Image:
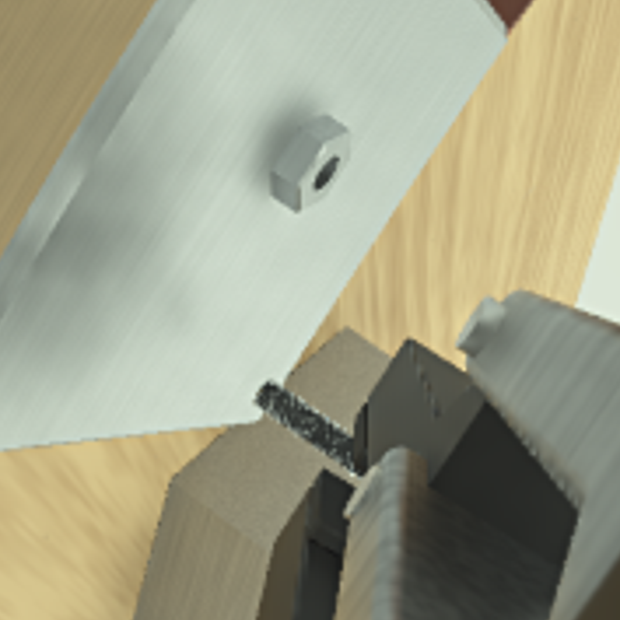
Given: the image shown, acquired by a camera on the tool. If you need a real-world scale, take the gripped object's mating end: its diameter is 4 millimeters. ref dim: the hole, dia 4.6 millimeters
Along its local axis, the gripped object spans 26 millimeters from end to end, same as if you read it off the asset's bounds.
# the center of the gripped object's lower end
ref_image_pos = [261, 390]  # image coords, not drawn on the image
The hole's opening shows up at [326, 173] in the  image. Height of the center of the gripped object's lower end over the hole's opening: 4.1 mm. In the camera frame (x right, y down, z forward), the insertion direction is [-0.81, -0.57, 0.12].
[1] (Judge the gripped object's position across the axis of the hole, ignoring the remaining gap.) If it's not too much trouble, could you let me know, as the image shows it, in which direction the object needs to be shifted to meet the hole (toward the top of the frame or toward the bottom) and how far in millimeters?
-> Toward the top of the frame, 24 mm
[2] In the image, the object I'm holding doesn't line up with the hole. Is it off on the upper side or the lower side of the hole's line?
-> lower
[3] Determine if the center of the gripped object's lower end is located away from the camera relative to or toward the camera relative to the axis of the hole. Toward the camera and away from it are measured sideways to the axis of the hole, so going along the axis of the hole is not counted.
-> Away
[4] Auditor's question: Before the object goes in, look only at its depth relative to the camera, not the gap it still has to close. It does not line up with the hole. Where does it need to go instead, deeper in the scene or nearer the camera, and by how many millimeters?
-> Nearer the camera, 14 mm
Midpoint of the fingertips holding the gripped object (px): [391, 474]
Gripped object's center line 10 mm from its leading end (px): [330, 438]
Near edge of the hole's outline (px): [321, 168]
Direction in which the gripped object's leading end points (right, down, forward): [-0.82, -0.57, 0.08]
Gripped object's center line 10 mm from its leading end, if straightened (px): [329, 439]
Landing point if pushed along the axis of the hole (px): [234, 371]
